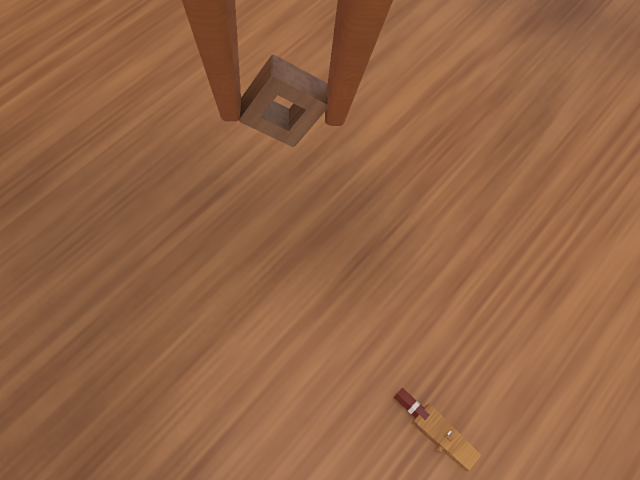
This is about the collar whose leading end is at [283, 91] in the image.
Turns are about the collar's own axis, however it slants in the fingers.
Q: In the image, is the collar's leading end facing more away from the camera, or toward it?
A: away
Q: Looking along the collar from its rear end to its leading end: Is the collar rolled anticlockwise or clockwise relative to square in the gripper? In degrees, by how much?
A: 30 degrees clockwise
